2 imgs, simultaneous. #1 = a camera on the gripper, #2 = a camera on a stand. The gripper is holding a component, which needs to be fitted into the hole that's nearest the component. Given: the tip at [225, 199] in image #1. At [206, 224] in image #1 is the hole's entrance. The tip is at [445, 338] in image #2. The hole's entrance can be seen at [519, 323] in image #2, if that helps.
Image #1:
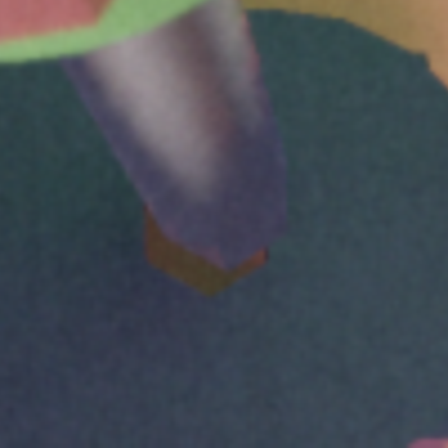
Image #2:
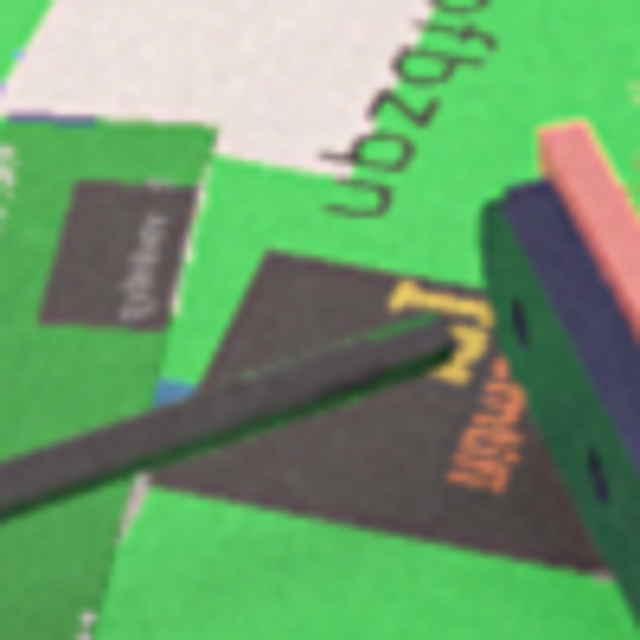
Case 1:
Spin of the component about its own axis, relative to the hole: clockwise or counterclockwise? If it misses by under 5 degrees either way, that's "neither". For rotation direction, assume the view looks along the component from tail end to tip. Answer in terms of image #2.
neither
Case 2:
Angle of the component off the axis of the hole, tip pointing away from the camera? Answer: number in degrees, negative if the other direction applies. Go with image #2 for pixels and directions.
7
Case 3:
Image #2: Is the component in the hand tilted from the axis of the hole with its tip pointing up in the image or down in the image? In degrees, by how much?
6 degrees up
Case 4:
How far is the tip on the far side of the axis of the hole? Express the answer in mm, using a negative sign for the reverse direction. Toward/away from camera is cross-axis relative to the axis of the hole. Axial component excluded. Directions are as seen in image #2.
-0.1
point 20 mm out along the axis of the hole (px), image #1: [242, 163]
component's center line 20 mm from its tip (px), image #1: [196, 134]
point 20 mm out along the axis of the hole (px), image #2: [369, 356]
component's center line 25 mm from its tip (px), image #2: [267, 399]
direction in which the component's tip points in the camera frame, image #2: [0.90, -0.28, 0.34]
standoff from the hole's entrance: 9.9 mm
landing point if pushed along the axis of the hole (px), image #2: [519, 321]
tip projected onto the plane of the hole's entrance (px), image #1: [208, 227]
